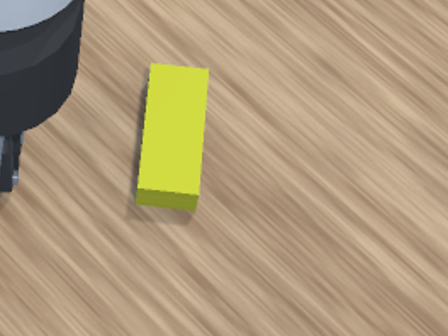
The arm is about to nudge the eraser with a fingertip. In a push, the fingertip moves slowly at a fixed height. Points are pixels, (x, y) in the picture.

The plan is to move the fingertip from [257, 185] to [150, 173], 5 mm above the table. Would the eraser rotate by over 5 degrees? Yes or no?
Yes

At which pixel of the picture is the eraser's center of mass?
[172, 135]

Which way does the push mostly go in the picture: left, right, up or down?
left
